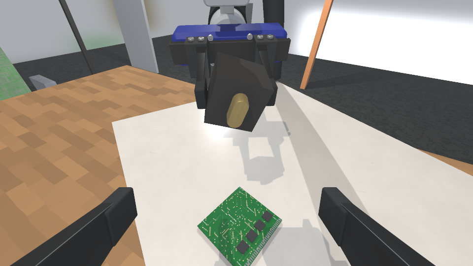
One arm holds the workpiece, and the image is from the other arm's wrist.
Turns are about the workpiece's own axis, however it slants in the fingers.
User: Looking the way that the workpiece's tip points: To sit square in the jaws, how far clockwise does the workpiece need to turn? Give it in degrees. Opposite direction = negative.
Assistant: 18
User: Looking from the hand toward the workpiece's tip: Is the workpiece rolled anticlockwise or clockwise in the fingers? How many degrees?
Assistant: 18 degrees anticlockwise
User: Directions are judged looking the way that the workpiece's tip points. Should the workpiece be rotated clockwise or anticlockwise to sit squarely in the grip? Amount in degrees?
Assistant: 18 degrees clockwise
